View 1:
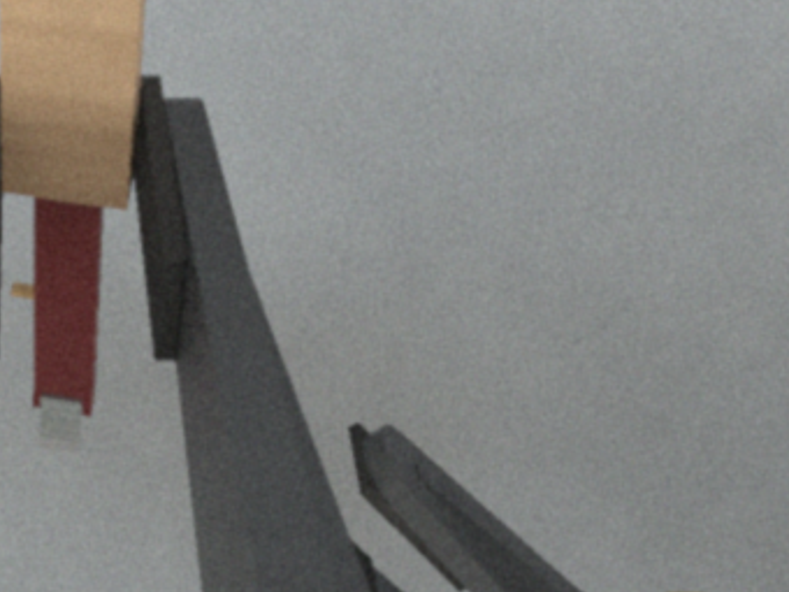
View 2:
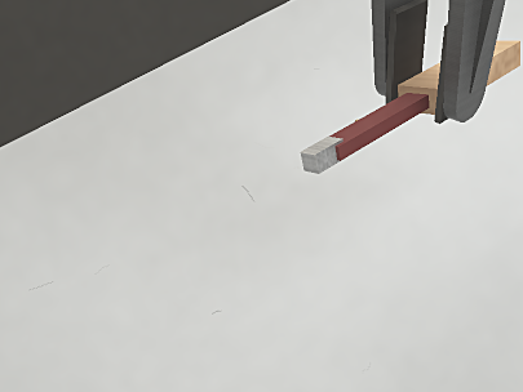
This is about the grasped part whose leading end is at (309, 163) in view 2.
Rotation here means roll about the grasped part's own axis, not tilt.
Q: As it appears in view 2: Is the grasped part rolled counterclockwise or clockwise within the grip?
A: counterclockwise
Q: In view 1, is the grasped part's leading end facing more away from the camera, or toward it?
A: away
